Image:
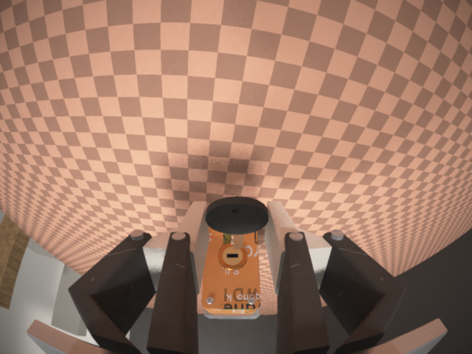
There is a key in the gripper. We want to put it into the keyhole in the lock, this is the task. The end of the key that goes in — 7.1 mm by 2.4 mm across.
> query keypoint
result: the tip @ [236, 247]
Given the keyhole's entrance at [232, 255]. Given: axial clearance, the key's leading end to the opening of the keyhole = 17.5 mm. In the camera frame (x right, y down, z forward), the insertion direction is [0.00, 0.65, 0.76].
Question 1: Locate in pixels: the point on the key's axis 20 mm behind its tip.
[236, 232]

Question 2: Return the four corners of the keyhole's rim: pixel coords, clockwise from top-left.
[226, 253], [238, 253], [238, 257], [226, 257]

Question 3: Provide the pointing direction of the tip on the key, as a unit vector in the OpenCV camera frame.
[0.00, 0.65, 0.76]

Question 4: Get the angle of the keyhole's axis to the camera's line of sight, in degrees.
20°

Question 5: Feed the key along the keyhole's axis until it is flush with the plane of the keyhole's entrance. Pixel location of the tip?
[236, 257]
